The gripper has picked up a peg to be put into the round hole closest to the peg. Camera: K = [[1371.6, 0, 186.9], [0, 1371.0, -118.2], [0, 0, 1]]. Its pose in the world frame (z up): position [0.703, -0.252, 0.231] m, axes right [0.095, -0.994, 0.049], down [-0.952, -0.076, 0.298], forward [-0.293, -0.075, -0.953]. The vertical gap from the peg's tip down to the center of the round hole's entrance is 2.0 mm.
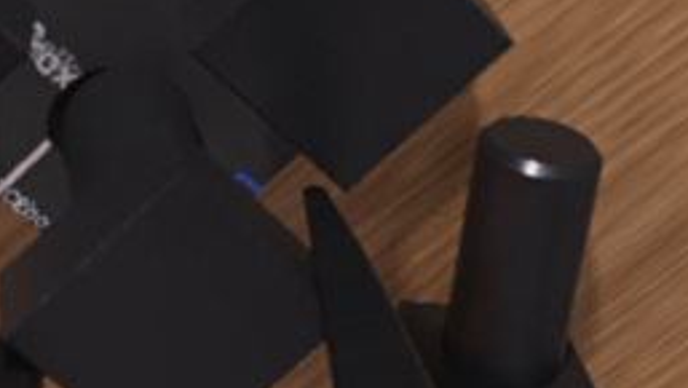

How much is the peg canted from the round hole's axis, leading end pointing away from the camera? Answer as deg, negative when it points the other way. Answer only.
+2
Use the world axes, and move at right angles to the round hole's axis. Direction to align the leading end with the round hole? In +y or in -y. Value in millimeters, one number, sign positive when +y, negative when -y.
+2
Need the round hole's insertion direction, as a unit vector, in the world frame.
[0.00, 0.00, -1.00]
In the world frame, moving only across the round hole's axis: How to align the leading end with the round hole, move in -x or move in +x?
-x
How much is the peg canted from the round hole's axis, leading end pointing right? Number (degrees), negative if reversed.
-6
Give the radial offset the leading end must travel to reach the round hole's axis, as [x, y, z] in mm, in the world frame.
[-2.0, 2.2, 0.0]
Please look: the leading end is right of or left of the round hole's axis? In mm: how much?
Right, 2 mm
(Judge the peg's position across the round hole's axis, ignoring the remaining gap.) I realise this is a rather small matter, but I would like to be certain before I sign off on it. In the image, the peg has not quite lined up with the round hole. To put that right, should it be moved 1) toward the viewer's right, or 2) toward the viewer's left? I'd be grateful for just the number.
2
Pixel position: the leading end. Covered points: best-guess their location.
(127, 123)
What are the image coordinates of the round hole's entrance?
(113, 127)
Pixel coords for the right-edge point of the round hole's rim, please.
(179, 126)
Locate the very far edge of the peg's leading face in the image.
(127, 174)
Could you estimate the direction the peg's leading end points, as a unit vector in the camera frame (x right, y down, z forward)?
[-0.15, -0.27, 0.95]
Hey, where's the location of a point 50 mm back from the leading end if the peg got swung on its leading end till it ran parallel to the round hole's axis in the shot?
(130, 298)
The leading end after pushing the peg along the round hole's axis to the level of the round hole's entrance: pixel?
(127, 117)
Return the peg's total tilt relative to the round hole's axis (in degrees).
6°
